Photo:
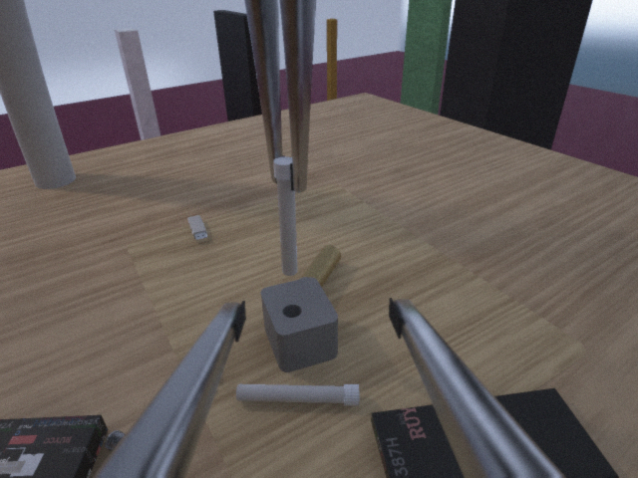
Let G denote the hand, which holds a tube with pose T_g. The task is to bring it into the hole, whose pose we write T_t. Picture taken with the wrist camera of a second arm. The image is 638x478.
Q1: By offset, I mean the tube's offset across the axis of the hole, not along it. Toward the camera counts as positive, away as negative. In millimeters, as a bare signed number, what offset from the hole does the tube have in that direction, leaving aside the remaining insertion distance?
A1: -3.5
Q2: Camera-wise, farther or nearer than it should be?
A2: Farther
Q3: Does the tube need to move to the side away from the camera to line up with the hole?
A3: No
